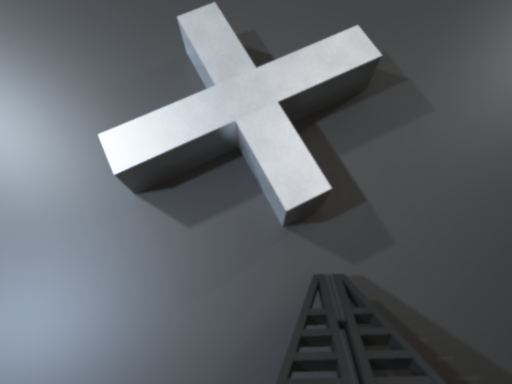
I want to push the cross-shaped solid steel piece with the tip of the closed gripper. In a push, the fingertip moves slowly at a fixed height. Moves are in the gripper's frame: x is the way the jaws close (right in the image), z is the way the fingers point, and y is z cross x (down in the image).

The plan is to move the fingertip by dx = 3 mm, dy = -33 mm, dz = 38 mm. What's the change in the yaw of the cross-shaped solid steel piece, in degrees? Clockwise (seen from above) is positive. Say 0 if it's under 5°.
-11
